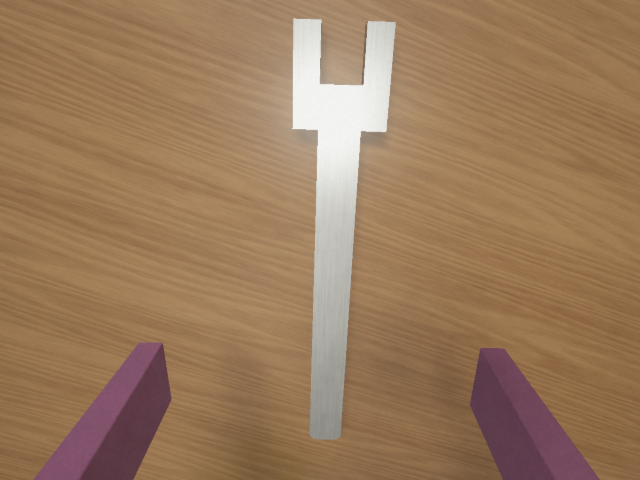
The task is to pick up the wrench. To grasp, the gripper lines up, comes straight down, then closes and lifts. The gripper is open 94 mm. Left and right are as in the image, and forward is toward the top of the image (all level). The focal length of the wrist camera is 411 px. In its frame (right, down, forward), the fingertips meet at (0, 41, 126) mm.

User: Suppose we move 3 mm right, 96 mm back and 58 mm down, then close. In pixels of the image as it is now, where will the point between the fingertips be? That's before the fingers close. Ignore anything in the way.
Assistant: (328, 449)

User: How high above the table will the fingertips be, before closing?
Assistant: 6 mm

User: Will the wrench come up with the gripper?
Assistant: No
